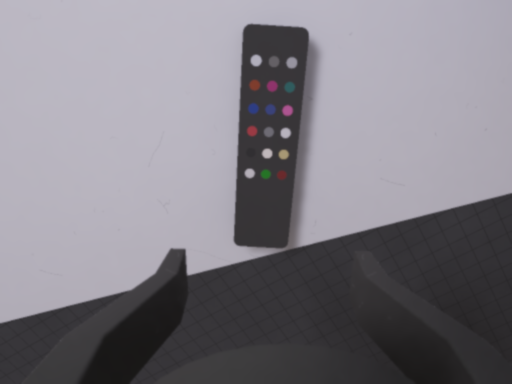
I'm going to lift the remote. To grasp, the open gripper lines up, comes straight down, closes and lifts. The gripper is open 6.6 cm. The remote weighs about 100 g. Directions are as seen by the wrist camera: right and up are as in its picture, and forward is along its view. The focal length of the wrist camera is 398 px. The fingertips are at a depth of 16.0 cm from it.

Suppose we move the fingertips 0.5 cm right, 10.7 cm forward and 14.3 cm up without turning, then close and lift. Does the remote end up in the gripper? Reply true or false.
true

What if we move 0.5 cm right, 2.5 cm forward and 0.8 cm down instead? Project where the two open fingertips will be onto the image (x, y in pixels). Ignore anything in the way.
(206, 278) and (349, 280)

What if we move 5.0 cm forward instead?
(203, 253) and (328, 255)

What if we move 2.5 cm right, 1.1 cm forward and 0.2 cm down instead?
(250, 270) and (404, 272)

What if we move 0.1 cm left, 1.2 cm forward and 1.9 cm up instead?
(188, 223) and (341, 225)

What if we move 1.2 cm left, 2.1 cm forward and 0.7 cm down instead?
(169, 278) and (315, 280)

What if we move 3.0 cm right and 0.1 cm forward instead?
(262, 272) and (425, 274)

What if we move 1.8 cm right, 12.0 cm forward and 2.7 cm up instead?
(241, 199) and (335, 201)
